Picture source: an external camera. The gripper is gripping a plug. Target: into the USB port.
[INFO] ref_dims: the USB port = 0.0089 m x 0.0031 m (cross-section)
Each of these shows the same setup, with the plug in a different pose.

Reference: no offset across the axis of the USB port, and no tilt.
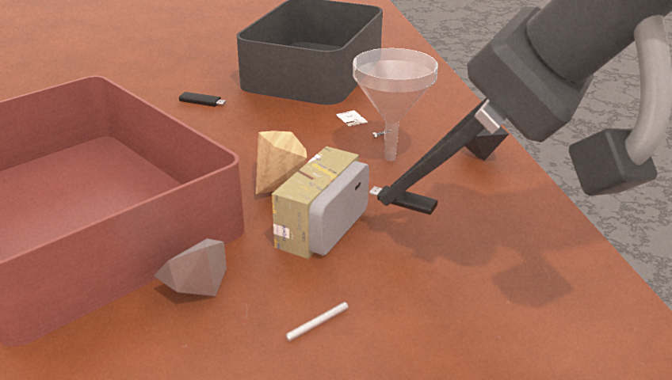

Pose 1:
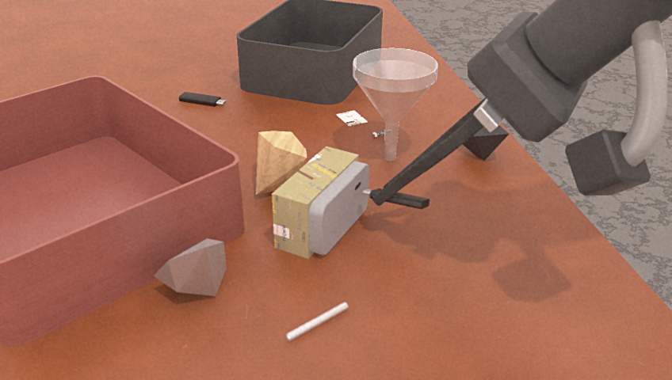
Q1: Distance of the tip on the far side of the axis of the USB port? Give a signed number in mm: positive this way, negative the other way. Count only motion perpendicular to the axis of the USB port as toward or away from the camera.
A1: +1.3

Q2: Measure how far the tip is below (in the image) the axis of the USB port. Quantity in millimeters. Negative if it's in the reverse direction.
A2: +2.2

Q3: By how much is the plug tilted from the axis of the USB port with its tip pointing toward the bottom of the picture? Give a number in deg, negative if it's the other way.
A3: +4

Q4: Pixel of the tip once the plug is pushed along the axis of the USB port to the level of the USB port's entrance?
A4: (357, 189)

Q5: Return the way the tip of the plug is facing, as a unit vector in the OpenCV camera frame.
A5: [-0.86, -0.18, 0.48]

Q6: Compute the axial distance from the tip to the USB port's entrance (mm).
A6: 5.7 mm

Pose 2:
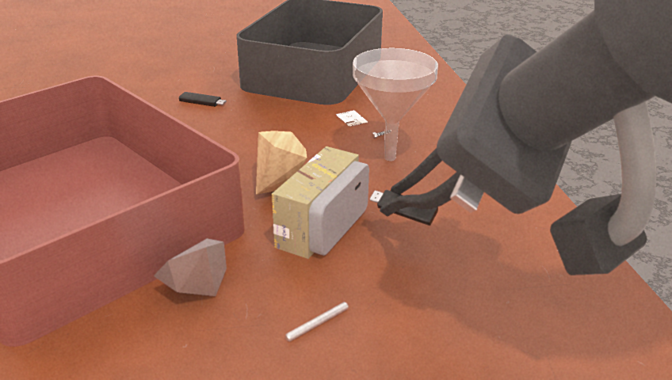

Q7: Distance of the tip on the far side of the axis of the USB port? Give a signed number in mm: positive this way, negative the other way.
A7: -3.4

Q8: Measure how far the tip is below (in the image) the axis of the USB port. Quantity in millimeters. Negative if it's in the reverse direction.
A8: +3.4

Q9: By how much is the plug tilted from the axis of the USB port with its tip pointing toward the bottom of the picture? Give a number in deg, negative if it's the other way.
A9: -3

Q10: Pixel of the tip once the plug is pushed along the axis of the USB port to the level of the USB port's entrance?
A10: (354, 190)

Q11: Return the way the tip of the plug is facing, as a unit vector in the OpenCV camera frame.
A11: [-0.86, -0.30, 0.40]

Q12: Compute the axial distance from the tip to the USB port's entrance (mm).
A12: 13.4 mm
